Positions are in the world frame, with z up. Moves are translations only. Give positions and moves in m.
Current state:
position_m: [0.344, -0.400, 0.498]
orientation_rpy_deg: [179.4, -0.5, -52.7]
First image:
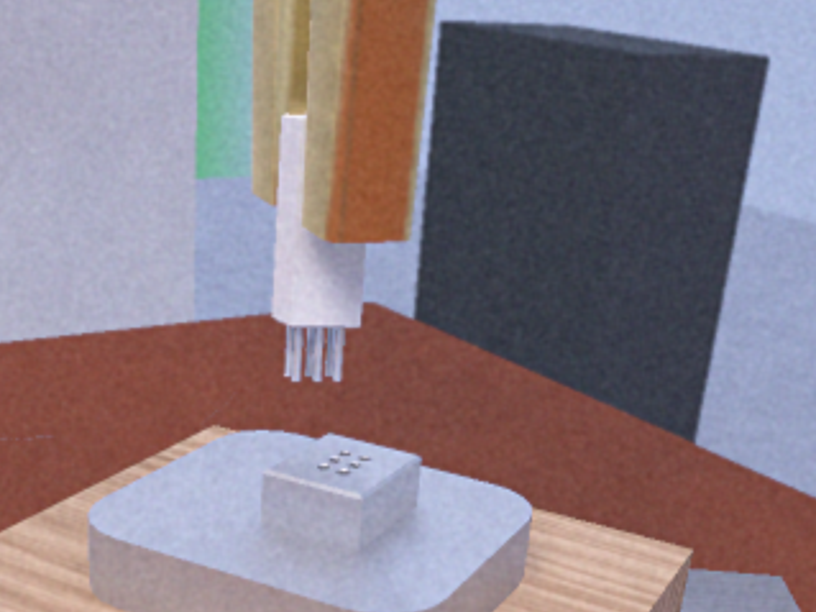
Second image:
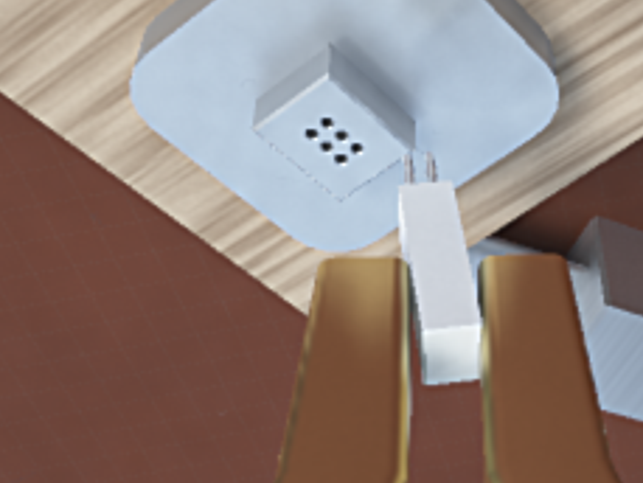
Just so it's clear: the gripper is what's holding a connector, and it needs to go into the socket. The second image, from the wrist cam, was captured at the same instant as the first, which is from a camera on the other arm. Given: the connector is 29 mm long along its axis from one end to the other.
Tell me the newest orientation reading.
[179.4, -0.5, -52.7]

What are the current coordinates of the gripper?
[0.344, -0.400, 0.498]

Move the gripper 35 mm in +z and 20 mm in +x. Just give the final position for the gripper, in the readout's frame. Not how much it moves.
[0.364, -0.400, 0.533]

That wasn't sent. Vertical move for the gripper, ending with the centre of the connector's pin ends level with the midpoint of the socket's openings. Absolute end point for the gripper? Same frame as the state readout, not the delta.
[0.344, -0.400, 0.491]
